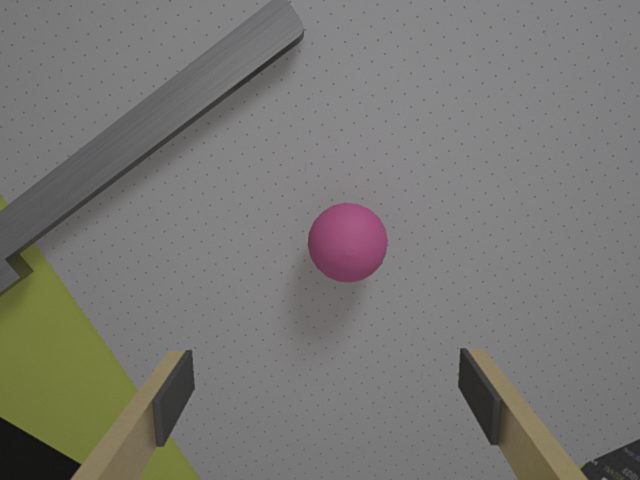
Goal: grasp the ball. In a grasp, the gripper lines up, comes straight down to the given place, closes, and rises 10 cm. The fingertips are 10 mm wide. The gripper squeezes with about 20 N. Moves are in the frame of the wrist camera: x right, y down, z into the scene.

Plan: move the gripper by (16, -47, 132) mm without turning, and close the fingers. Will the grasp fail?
Yes.

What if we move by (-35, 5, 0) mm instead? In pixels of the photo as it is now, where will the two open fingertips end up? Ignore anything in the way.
(52, 389) and (316, 387)

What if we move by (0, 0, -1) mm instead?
(192, 370) and (460, 368)

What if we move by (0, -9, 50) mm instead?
(232, 304) and (413, 302)

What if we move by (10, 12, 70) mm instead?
(266, 348) and (427, 347)

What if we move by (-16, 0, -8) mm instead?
(114, 378) and (398, 377)

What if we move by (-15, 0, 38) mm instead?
(180, 335) and (376, 334)

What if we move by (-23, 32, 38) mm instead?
(156, 432) and (351, 431)
